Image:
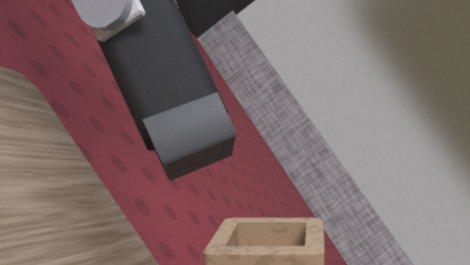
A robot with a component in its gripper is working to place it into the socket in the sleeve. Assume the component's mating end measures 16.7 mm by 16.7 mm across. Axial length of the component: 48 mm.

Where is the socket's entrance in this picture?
[269, 233]
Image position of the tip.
[201, 159]
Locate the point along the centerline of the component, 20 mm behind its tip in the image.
[165, 83]
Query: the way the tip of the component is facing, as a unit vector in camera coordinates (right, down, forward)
[0.44, 0.89, -0.08]
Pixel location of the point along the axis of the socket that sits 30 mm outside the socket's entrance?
[265, 105]
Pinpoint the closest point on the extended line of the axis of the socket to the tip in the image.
[267, 159]
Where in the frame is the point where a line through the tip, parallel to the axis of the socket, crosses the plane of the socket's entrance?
[205, 233]
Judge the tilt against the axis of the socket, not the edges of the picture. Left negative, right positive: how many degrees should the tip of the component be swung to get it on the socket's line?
-23°
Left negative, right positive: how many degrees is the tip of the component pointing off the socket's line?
23°
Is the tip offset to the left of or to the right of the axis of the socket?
left
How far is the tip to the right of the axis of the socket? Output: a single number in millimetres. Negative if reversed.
-14.8
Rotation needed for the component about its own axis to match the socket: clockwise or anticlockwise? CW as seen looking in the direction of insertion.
clockwise
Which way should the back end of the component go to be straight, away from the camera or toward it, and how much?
Toward the camera, 23 degrees.
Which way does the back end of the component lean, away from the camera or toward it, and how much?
Away from the camera, 23 degrees.
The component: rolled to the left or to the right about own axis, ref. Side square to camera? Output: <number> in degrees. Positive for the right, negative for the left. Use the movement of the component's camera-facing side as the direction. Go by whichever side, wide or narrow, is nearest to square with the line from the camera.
6
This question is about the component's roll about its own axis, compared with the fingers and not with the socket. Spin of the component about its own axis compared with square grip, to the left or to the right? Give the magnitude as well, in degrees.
29° right
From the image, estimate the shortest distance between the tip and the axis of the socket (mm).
14.9
